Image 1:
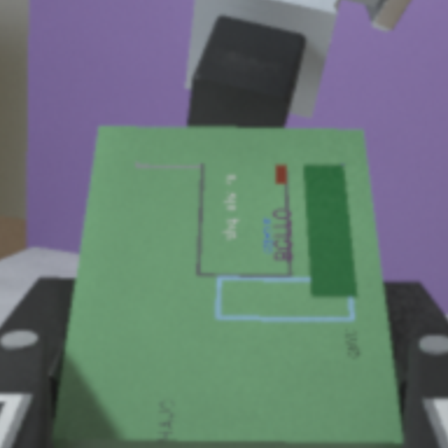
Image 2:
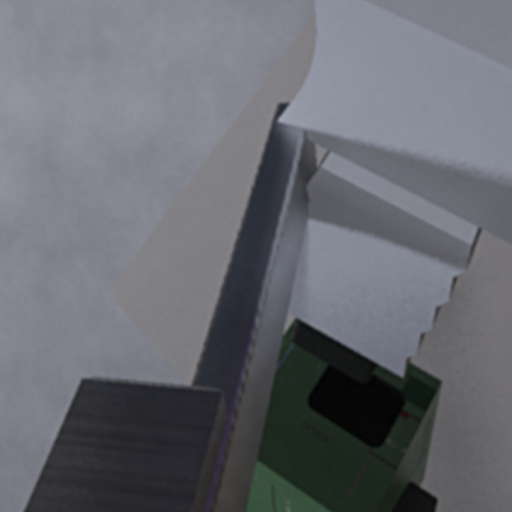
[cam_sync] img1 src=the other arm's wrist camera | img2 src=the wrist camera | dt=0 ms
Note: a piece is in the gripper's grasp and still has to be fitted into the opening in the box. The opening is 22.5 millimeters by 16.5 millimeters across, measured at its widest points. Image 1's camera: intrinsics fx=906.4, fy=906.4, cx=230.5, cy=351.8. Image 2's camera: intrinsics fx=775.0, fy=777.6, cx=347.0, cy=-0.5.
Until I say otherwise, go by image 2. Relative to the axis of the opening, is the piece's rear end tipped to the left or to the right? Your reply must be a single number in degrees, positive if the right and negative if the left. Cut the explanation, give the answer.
11
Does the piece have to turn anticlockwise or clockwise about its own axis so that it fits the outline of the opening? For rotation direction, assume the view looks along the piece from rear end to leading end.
Clockwise
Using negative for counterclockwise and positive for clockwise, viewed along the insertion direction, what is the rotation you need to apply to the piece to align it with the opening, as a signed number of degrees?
+7°
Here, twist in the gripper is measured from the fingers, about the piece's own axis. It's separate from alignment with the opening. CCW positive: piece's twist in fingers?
-18°
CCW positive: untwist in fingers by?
+18°
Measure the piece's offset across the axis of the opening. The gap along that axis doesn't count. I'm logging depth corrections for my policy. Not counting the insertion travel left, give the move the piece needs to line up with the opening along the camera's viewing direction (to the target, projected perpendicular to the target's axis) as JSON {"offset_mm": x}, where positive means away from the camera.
{"offset_mm": 1.1}
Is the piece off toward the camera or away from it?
toward
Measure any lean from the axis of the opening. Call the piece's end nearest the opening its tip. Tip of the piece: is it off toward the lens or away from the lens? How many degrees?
Away from the lens, 3°
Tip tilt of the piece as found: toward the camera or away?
As found, the tip is tilted 3° away from the camera.
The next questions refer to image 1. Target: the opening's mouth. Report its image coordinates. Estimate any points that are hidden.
(255, 237)
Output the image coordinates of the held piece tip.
(236, 115)
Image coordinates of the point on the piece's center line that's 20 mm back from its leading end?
(254, 61)
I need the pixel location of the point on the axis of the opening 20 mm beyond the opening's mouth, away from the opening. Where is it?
(254, 165)
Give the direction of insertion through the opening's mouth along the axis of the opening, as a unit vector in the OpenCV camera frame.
[-0.01, 0.79, -0.61]
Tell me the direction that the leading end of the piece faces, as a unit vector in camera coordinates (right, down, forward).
[-0.20, 0.75, -0.63]
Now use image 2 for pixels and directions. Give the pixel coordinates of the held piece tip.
(339, 337)
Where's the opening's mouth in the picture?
(356, 399)
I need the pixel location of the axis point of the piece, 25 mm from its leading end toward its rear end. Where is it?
(363, 283)
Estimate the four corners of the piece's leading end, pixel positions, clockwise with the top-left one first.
(316, 294), (386, 333), (364, 384), (290, 342)
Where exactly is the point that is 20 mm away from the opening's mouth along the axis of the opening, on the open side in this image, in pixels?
(359, 359)
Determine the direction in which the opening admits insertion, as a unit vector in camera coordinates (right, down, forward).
[-0.02, 0.80, 0.60]
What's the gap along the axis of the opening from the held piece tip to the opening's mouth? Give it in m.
0.0313 m
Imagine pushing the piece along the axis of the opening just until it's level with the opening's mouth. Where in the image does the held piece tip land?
(337, 403)
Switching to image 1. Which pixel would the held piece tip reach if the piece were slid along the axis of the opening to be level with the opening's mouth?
(235, 224)
